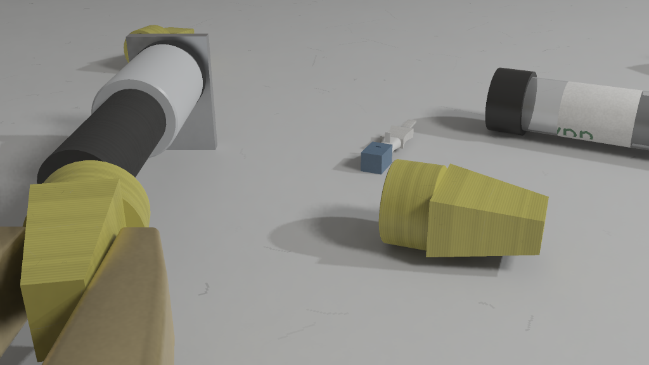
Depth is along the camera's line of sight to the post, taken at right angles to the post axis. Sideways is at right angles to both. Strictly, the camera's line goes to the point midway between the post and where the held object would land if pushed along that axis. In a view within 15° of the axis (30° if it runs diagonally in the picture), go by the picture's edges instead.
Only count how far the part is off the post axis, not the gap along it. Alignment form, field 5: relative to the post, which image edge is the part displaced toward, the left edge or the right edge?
Right edge
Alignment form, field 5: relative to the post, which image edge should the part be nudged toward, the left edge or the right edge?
Left edge
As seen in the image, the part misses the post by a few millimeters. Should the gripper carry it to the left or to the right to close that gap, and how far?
To the left, 6 mm
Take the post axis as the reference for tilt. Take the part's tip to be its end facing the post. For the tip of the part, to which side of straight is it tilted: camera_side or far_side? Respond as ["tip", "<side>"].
["tip", "far_side"]
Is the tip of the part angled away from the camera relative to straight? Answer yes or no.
yes
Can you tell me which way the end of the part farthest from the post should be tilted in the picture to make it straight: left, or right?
Left
